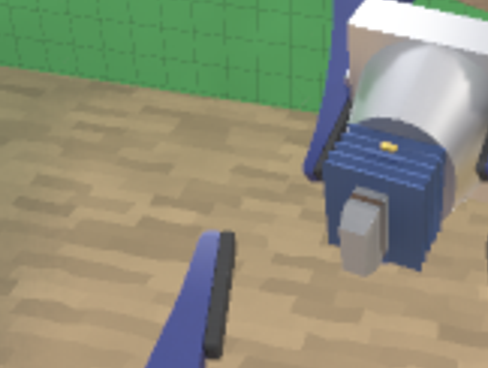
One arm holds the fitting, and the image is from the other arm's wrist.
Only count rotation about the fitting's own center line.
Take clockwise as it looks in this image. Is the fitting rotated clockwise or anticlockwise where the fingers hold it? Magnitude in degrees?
Clockwise, 20 degrees

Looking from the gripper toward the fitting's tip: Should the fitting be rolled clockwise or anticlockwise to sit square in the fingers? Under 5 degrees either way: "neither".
Clockwise

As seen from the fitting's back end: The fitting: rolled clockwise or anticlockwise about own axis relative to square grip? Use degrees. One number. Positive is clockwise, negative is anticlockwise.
-20

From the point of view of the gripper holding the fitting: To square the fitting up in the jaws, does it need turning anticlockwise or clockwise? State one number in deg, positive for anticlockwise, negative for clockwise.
-20
